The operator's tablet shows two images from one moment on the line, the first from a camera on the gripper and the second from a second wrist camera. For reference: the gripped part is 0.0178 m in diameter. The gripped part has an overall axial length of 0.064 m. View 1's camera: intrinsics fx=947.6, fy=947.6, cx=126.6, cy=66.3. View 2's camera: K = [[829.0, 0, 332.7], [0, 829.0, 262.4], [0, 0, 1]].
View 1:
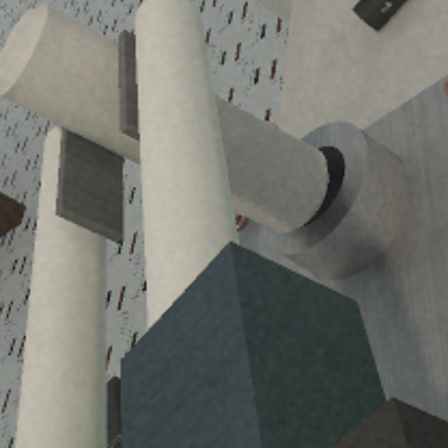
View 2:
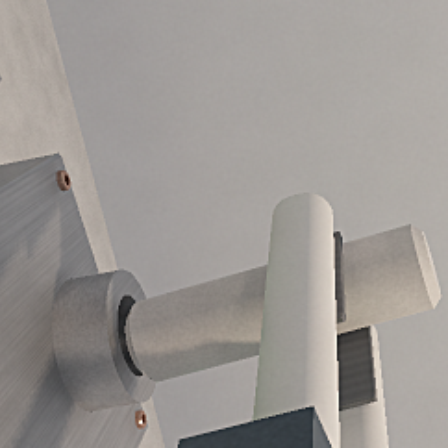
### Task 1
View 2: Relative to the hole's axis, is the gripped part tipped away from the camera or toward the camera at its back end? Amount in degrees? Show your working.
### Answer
If it were straight, the gripped part would be seen about 70° from end-on
It's seen about 67° from end-on
Its back end leans 70 - 67 = 3° toward the camera, so its tip points away from the camera
Final answer: toward, 3°
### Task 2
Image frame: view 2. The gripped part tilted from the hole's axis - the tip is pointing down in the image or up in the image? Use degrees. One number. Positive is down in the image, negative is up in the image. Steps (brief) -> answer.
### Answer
Tip at (140, 343)
50 mm back along its center line: (363, 282)
If it were straight, that would be at (369, 302)
The difference has a component of 20.5 px up in the image
At about 4.84 px/mm, that's 20.5 / 4.84 = 4.2 mm
Its back end leans asin(4.2 / 50) = 5° that way, so its tip points down in the image
Final answer: 5
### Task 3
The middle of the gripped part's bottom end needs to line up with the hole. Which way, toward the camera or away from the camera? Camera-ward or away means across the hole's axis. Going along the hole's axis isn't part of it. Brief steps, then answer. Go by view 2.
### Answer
View 2: tip at (140, 343), hole at (133, 335)
View 1: tip at (304, 194), hole at (311, 185)
Let g be the gap along the axis, d the offset away from view 2's camera, and s the offset downward in view 2
s ≈ 2.0 mm
In view 2 it looks 1.1 mm out along the axis: 0.94 g + 0.34 d = 1.1
In view 1 it looks 2.1 mm across the axis (down is positive): -0.87 d - 0.48 s = 2.1
Solving: g = 2.4 mm, d = -3.5 mm
Final answer: away
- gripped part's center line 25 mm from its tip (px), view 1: (198, 140)
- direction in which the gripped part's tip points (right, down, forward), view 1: [0.85, 0.44, 0.30]
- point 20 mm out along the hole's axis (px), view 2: (221, 319)
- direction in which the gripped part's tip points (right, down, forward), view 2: [-0.95, 0.27, 0.15]
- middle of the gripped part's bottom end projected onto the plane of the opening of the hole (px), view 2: (129, 345)
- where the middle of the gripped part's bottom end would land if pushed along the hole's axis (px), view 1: (313, 200)
